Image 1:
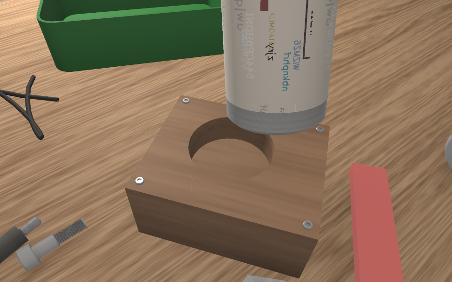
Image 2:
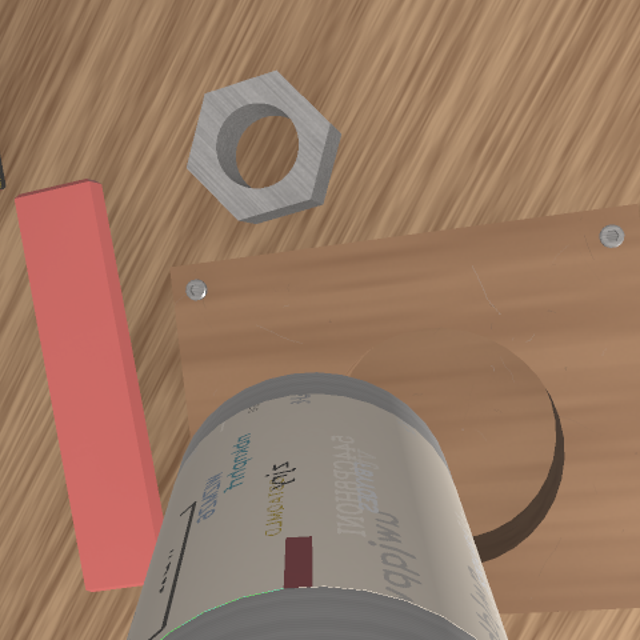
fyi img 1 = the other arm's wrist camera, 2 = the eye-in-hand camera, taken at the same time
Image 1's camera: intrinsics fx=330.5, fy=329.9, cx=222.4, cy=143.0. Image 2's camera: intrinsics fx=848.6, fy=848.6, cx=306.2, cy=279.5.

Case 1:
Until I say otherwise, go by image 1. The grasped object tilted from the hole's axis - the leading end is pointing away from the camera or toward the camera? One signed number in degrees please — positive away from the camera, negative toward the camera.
-17
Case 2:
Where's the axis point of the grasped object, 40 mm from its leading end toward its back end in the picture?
x=277, y=28
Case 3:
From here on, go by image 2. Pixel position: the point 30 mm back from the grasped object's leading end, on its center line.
x=315, y=606
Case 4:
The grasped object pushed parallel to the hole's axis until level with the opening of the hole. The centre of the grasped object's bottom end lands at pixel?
x=340, y=459
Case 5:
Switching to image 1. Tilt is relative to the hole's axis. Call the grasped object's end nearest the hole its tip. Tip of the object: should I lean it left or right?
Left.
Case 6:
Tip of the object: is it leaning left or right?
Right.
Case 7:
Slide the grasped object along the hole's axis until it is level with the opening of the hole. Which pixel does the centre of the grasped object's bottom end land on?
x=267, y=153
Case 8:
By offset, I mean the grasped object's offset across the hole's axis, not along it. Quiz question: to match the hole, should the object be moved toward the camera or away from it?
Away from it
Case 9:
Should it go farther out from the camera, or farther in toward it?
Farther out from the camera, 2.1 mm.
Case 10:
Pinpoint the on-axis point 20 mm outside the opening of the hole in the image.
x=233, y=119
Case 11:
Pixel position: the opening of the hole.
x=231, y=146
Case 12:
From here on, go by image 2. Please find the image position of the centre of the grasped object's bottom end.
x=313, y=495
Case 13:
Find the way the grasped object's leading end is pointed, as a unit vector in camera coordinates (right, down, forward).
[0.00, -0.26, 0.97]
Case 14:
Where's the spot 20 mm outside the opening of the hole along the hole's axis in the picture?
x=434, y=471
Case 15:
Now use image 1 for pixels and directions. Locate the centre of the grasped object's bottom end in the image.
x=275, y=114
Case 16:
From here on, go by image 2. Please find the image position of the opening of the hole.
x=439, y=447
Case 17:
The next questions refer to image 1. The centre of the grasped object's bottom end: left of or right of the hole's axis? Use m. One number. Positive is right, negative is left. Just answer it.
0.0201
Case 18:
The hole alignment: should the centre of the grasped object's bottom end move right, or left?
Left
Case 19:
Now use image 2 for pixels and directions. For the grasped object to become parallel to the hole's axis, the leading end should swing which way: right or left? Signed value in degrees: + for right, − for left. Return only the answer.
11
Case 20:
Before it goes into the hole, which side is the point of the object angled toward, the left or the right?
It's angled toward the left.
